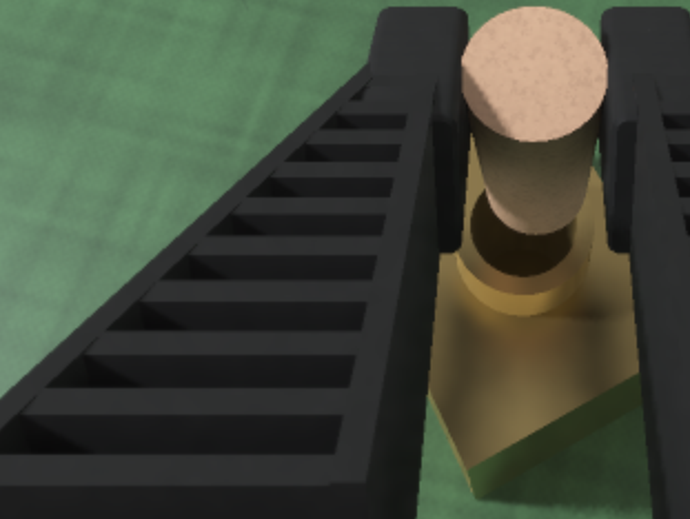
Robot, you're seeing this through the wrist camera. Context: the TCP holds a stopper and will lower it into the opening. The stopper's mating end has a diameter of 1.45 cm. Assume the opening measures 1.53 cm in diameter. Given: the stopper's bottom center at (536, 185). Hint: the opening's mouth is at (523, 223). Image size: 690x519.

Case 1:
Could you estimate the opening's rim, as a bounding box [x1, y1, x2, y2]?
[470, 173, 576, 276]
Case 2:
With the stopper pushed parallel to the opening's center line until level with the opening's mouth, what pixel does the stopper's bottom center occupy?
(535, 216)
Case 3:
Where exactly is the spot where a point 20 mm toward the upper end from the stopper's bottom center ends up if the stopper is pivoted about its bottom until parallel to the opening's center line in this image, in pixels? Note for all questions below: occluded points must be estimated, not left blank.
(539, 125)
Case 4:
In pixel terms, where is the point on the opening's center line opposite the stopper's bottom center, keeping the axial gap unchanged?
(523, 193)
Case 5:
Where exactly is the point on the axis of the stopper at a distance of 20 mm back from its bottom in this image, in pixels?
(535, 130)
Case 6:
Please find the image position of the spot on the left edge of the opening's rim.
(470, 222)
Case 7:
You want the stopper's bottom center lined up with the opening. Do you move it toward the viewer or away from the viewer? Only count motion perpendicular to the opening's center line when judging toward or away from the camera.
Toward
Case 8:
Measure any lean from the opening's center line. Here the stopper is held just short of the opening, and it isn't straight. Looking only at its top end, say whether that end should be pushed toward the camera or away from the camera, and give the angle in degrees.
Away from the camera, 1.7°
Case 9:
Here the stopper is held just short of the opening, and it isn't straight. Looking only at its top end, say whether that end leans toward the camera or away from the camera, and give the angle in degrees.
Toward the camera, 1.7°
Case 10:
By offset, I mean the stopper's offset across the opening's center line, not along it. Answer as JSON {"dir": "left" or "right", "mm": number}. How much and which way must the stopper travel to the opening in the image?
{"dir": "left", "mm": 2}
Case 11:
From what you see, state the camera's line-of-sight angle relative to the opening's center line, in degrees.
18.3
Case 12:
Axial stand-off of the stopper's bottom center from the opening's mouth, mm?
13 mm
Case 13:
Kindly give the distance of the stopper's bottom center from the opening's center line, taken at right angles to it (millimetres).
2
